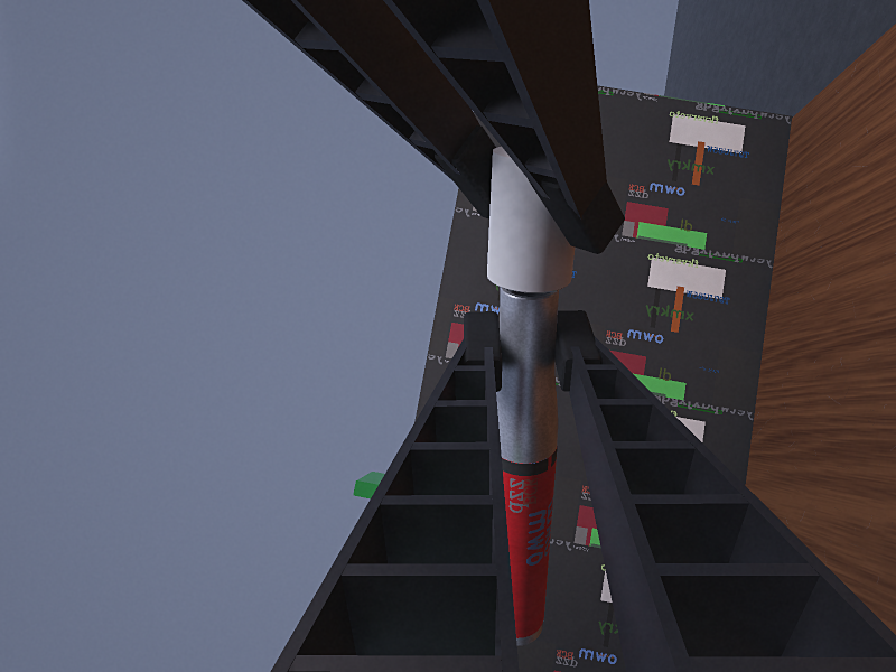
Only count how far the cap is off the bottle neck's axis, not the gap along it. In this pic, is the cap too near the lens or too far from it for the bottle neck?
Too near
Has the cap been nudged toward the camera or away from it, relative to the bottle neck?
Toward it
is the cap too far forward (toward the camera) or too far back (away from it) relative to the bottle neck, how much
too far forward, 3 mm
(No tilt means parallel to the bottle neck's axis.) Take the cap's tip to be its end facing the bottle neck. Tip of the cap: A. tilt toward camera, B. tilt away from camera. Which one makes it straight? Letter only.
B
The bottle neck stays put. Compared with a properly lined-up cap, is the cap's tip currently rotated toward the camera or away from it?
The tip is rotated 2° toward the camera.
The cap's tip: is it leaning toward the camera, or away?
toward
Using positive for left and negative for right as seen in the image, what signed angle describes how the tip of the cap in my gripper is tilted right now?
2°
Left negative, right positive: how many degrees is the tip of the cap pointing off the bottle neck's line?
-2°
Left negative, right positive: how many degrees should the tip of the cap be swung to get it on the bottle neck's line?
2°
